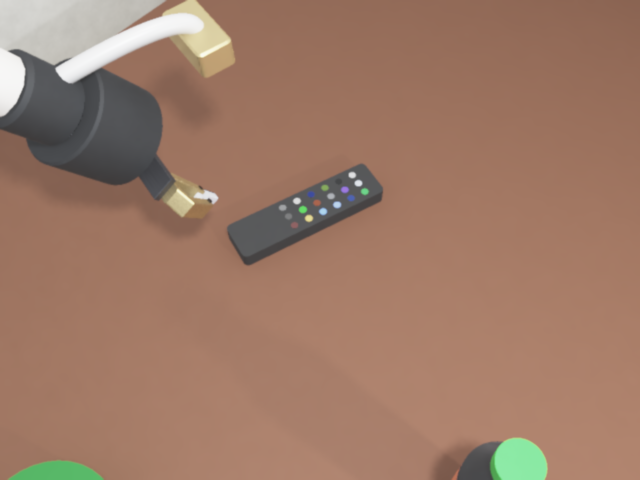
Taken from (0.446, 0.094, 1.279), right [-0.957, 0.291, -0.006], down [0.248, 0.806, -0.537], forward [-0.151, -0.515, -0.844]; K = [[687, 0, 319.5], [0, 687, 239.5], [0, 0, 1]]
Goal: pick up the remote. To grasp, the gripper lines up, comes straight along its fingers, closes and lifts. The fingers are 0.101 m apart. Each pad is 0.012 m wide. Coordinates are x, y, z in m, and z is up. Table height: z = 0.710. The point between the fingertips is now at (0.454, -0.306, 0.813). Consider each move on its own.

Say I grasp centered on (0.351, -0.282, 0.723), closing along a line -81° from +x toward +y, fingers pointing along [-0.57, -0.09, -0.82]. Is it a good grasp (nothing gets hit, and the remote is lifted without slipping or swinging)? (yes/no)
yes

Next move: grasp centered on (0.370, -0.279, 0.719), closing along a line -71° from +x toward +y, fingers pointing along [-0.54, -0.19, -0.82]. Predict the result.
It's held firmly, and lifts cleanly.

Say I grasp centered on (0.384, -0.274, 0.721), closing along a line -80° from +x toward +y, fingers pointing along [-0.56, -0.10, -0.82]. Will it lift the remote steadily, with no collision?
Yes

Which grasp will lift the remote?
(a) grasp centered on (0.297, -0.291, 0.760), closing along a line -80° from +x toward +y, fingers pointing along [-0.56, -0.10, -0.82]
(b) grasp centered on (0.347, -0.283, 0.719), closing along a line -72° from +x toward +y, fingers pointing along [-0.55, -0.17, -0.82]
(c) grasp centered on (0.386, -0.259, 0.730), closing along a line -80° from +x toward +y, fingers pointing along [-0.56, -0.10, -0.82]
(b)

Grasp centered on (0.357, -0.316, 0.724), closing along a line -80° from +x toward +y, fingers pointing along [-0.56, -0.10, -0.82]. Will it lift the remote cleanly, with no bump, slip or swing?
No

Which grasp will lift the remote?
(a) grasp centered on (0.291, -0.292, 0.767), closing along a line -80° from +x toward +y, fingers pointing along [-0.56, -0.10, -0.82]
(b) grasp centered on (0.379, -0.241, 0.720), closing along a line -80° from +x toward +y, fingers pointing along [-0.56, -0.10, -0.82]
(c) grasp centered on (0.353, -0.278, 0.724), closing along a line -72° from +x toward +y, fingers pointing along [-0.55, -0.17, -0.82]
(c)
